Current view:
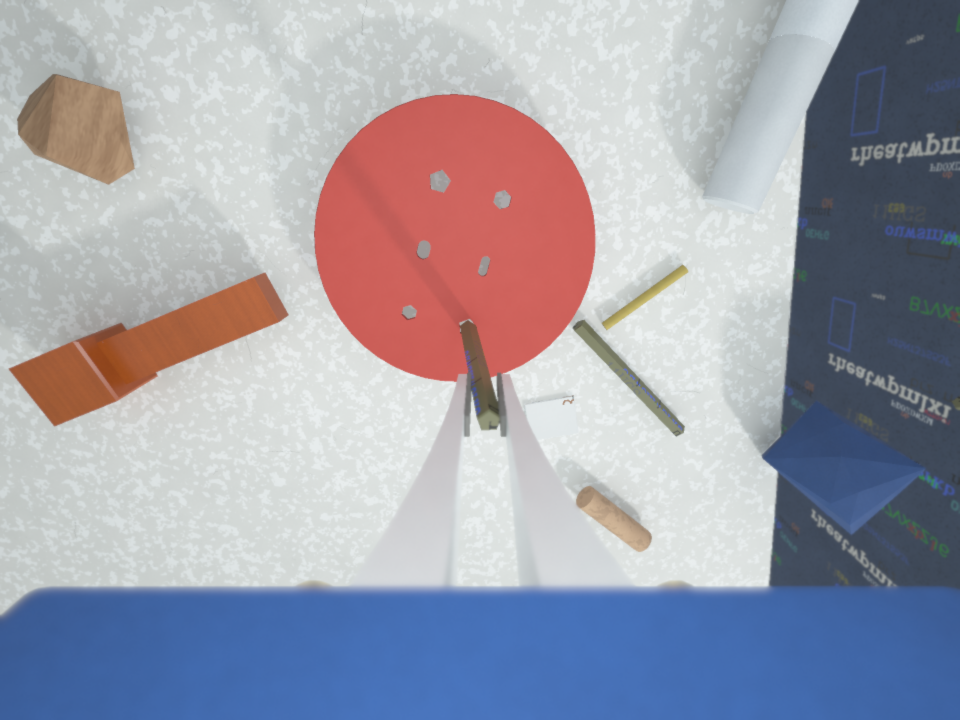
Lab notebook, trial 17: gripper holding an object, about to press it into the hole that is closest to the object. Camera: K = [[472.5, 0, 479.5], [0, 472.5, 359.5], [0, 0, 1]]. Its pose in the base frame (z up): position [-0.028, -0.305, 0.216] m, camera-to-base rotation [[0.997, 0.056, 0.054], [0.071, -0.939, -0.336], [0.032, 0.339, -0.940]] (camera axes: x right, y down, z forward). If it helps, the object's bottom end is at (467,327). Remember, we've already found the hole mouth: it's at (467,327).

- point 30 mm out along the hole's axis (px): (467,349)
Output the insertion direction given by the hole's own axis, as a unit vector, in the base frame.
[0.00, 0.00, -1.00]
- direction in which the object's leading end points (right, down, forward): [-0.10, -0.39, 0.92]
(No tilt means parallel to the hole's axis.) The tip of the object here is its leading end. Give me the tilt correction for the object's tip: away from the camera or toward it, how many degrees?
Away from the camera, 3°
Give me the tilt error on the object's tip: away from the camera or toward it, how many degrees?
Toward the camera, 3°
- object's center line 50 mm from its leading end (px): (478,375)
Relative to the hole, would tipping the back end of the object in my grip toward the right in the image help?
No
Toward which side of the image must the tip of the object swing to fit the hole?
Right
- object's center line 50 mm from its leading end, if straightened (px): (468,368)
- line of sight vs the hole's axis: 16°
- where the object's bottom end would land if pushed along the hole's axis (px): (467,327)
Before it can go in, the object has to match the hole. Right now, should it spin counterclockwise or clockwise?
clockwise
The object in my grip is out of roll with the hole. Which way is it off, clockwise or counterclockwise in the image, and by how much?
Counterclockwise, by 15°.
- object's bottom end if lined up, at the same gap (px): (467,327)
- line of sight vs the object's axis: 20°
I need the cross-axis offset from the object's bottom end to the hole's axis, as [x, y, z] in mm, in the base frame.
[-0.2, -0.1, 0.0]
